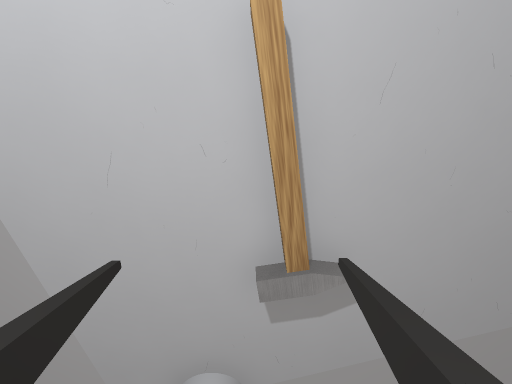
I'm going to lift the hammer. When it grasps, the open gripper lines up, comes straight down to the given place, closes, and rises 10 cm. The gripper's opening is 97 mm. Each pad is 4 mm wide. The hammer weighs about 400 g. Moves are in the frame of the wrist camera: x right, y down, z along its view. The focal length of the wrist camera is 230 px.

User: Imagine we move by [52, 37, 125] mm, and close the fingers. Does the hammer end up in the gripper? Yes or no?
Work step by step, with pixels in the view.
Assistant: Open fingertips: [248, 261] and [345, 260]
Their height above the table: 9 mm
Way in: clear.
The fingers overlap it by 9 mm from their tips.
Width at the pads: 22 mm
Once gripped, the pads press on it about 5° from head-on.
Weight: about 400 g
Center of mass: [293, 263], 1 mm horizontally from the middle of where it's gripped
The pads can hold that.
Answer: Yes

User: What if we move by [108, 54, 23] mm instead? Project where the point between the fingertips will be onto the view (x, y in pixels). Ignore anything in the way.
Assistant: [432, 349]

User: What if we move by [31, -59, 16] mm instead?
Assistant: [294, 137]

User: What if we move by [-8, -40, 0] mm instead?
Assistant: [212, 173]

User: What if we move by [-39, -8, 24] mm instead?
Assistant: [164, 235]

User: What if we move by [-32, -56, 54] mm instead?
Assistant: [192, 156]

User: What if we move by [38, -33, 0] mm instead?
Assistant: [316, 189]

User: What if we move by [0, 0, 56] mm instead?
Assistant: [239, 236]
